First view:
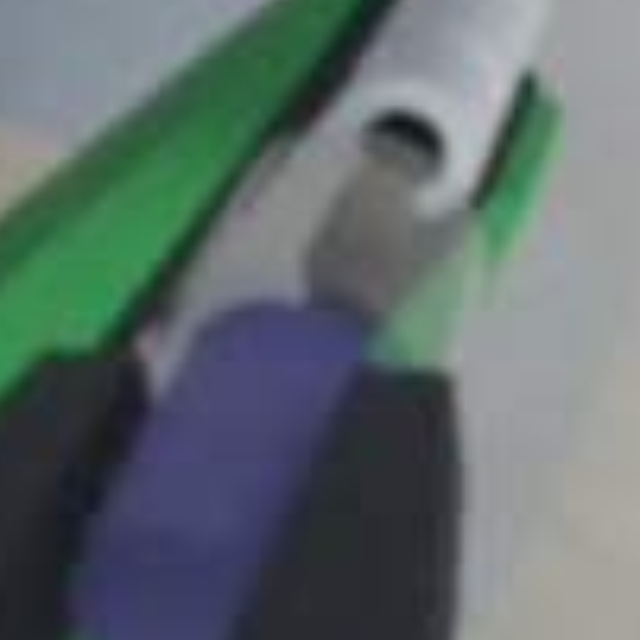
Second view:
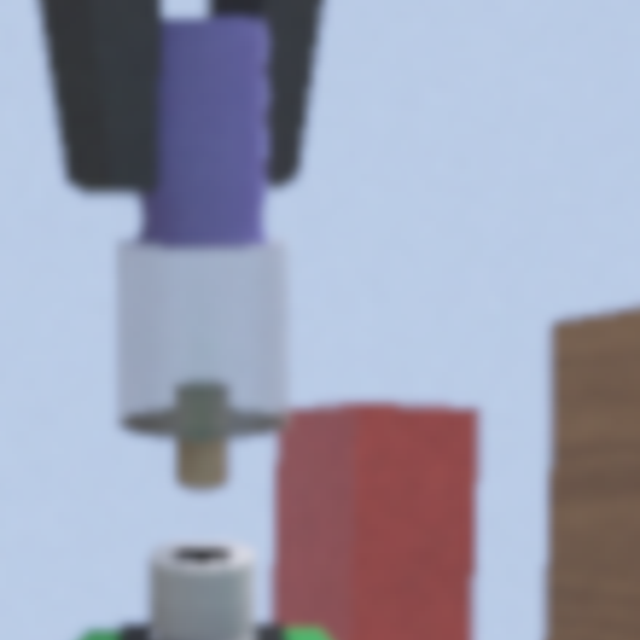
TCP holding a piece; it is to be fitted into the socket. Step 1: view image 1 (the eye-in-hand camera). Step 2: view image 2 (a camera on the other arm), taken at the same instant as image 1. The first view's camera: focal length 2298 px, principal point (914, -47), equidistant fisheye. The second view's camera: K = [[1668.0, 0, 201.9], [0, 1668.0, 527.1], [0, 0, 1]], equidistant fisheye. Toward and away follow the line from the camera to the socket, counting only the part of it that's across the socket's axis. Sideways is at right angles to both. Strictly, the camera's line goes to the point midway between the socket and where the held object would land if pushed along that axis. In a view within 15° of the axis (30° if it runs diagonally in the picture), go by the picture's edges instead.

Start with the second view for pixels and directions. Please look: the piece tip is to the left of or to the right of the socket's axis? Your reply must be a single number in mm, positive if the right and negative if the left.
0.0

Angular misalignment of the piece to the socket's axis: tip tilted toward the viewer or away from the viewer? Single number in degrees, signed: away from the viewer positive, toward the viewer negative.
0

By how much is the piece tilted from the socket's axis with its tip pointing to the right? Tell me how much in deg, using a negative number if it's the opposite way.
0
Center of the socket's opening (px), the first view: (404, 148)
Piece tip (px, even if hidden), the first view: (380, 197)
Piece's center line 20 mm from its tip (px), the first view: (283, 397)
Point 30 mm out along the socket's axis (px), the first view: (260, 448)
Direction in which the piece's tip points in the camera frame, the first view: [0.03, -0.38, 0.93]
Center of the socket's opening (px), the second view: (202, 554)
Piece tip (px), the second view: (202, 485)
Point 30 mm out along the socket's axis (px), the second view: (202, 183)
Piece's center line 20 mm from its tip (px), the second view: (202, 237)
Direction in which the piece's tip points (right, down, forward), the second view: [0.00, 0.97, 0.26]
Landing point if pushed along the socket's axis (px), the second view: (202, 554)
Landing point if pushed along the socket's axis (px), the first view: (404, 148)

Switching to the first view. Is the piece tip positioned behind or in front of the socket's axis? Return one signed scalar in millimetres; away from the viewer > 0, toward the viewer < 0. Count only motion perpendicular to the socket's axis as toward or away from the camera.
0.0
